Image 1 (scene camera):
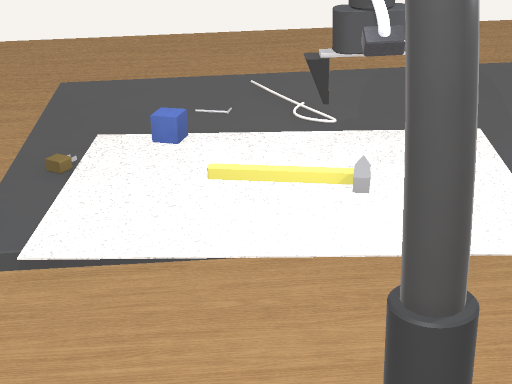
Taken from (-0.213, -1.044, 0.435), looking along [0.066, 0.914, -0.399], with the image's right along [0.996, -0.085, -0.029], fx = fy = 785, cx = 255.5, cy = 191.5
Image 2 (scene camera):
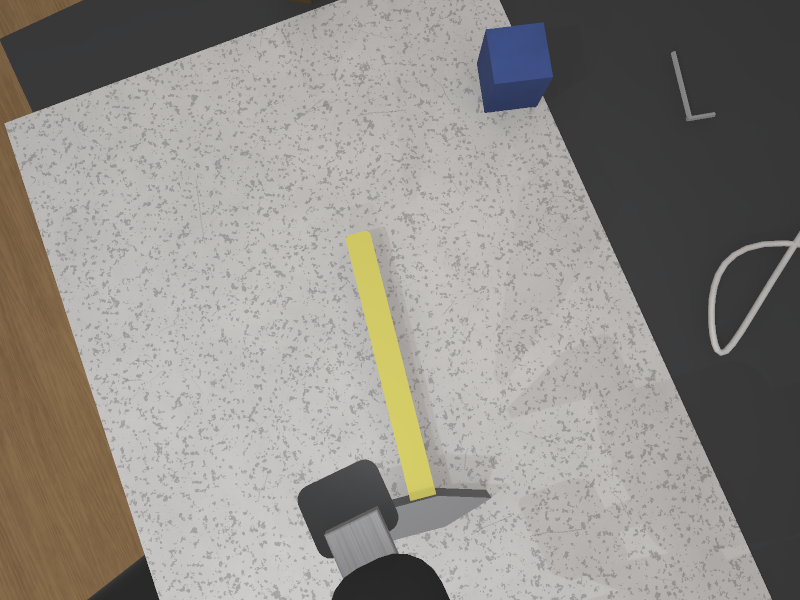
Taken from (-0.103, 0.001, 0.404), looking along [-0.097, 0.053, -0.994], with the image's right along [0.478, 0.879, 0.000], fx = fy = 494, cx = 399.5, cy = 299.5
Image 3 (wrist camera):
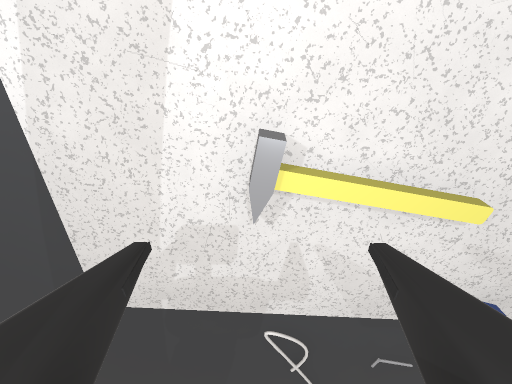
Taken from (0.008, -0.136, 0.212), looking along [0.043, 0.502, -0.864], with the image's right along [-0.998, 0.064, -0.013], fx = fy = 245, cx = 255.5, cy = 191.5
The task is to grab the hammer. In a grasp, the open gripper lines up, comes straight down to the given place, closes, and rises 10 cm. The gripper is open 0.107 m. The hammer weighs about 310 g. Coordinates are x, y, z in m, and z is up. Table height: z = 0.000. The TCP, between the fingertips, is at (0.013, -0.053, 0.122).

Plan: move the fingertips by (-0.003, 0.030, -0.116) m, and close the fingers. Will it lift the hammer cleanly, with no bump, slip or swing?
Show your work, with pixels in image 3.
Open fingertips: (209, 185) and (320, 185)
Their height above the table: 0.005 m
Way in: a finger hits the hammer at (323, 193).
Answer: No.

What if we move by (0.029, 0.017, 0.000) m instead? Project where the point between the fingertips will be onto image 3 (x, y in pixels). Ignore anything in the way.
(205, 272)

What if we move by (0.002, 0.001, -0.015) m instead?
(254, 227)
